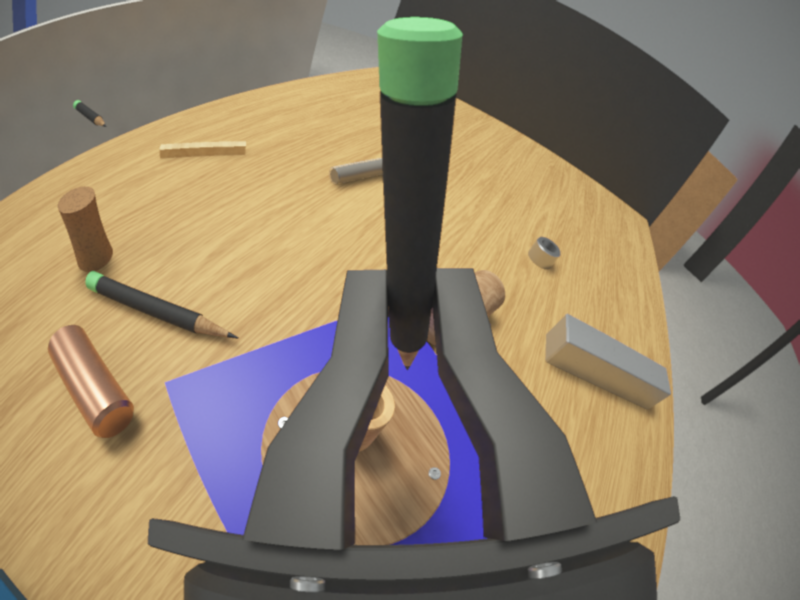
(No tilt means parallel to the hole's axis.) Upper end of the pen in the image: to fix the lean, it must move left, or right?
right

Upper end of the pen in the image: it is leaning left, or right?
left

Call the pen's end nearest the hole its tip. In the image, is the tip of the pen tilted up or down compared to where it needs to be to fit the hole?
up

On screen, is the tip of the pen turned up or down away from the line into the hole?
up

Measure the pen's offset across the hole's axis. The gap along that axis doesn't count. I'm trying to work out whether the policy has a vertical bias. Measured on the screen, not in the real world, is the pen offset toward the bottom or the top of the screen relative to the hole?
Top

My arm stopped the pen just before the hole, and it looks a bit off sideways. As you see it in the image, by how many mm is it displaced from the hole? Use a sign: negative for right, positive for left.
-8.5 mm
